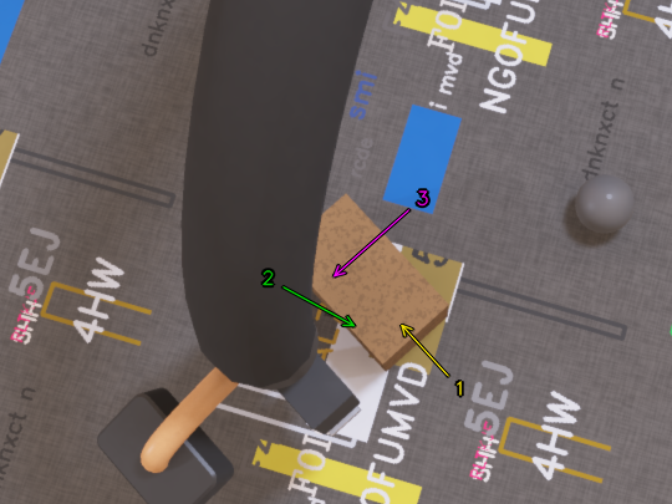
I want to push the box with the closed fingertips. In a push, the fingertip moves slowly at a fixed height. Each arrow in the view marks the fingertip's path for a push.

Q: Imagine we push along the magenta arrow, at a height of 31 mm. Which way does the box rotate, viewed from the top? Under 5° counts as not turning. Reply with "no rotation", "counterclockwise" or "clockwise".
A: counterclockwise
